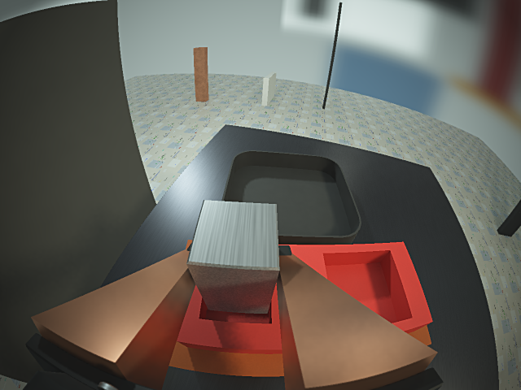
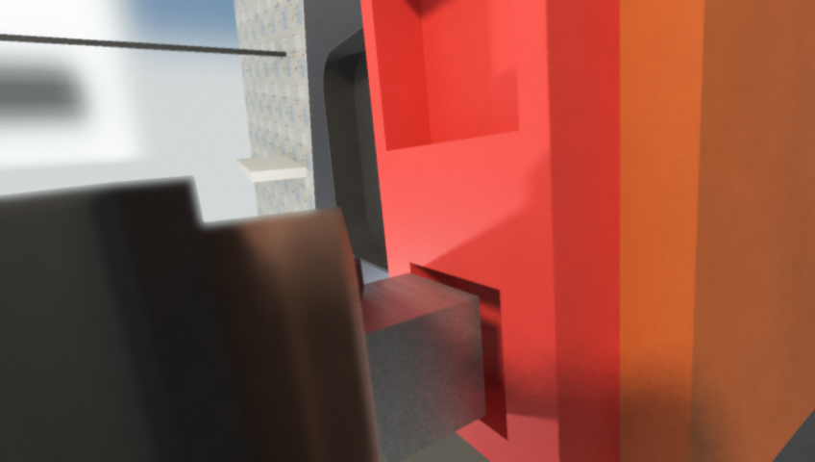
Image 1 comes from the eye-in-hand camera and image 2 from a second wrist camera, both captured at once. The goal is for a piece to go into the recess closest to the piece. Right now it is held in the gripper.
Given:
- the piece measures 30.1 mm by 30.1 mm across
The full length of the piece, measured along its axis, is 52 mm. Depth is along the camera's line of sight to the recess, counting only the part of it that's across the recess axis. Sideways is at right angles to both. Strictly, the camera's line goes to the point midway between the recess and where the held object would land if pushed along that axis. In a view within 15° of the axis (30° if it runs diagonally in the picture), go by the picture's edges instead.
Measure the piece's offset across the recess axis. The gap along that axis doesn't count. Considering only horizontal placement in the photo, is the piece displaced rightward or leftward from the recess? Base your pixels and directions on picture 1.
It's displaced rightward.

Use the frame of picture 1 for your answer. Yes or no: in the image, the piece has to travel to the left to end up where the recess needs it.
Yes

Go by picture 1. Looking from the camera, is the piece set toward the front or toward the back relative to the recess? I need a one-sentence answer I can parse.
It is set toward the back.

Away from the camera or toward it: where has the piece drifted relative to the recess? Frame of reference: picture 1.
Away from it

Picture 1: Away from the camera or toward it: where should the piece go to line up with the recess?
Toward it
